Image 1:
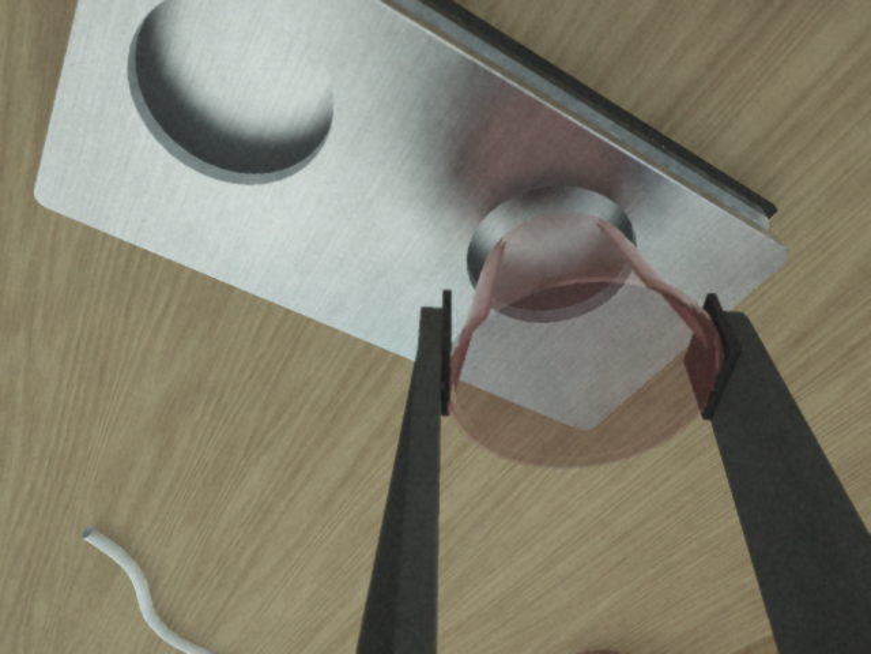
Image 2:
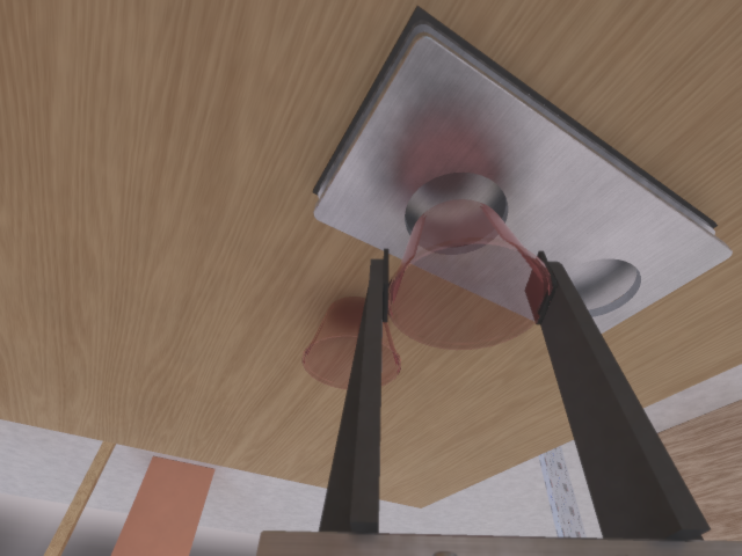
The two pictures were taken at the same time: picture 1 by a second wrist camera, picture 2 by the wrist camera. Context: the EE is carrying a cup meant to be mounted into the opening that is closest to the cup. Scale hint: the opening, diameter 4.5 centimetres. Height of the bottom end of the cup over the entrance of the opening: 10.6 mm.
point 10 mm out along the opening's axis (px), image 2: (458, 231)
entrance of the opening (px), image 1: (550, 260)
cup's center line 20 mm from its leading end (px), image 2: (461, 269)
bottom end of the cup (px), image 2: (456, 237)
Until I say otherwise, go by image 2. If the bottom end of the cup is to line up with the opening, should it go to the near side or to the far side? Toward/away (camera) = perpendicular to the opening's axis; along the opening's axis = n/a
near side
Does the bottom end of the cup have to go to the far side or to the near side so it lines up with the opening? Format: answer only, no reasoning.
near side
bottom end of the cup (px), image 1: (557, 277)
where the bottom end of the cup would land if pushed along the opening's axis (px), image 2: (454, 221)
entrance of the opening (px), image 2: (455, 217)
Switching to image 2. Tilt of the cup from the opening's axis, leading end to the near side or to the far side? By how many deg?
0 deg
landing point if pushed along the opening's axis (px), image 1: (552, 252)
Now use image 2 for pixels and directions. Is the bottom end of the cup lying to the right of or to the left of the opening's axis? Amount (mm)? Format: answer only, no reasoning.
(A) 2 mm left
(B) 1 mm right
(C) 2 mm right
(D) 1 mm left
D
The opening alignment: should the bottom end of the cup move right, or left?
right
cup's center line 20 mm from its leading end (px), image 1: (569, 331)
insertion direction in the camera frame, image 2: [0.04, -0.70, 0.71]
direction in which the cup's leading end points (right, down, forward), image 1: [0.00, -0.67, 0.74]
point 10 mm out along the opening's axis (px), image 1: (555, 283)
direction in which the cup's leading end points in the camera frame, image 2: [0.04, -0.70, 0.71]
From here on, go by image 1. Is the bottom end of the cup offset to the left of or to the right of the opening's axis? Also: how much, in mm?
1 mm right
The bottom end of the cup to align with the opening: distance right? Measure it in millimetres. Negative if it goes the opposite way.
-1
